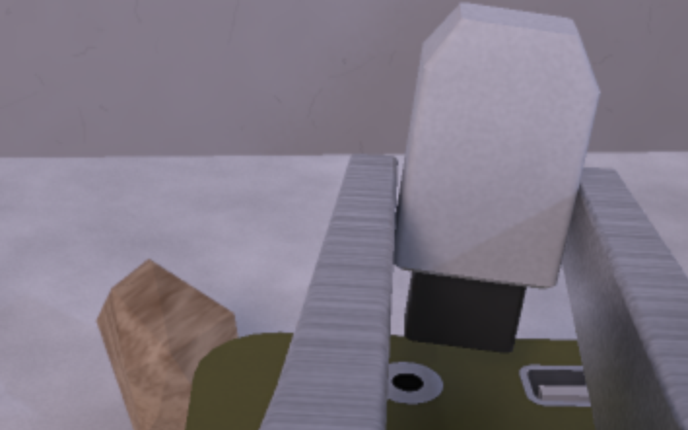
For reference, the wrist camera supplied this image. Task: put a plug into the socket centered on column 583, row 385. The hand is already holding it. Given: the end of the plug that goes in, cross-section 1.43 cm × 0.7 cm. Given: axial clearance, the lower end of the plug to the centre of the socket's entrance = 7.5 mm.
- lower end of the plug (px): [457, 333]
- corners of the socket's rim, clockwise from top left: [524, 369], [627, 371], [643, 403], [536, 401]
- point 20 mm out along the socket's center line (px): [606, 254]
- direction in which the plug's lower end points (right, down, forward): [-0.15, 0.92, 0.36]
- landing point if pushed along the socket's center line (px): [451, 381]

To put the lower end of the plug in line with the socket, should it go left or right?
right

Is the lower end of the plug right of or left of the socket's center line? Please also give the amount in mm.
left, 17 mm

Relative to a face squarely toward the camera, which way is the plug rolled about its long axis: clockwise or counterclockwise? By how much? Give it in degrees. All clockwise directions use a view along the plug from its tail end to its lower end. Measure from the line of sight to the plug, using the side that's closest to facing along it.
counterclockwise, 8 degrees

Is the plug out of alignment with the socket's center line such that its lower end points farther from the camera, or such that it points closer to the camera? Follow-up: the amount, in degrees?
farther, 1 degree

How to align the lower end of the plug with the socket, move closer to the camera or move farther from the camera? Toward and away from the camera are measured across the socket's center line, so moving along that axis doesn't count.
farther

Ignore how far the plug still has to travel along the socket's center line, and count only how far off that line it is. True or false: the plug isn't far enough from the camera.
True

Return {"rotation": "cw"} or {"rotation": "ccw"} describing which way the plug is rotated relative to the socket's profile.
{"rotation": "cw"}

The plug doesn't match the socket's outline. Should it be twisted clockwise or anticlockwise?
anticlockwise

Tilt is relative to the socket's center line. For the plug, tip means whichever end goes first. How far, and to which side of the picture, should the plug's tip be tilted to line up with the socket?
3° to the right
